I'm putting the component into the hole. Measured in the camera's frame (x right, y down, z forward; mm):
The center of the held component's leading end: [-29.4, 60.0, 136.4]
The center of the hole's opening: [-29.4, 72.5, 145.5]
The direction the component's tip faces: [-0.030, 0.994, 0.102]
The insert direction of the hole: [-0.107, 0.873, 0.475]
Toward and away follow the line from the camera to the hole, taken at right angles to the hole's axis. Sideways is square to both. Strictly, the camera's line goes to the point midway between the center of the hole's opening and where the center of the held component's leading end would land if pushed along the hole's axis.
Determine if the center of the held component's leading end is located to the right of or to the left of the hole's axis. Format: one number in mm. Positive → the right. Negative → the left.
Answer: -1.9

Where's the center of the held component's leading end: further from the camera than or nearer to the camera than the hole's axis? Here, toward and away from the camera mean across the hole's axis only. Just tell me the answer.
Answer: Nearer

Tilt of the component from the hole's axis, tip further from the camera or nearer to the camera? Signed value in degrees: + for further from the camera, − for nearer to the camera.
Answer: -23
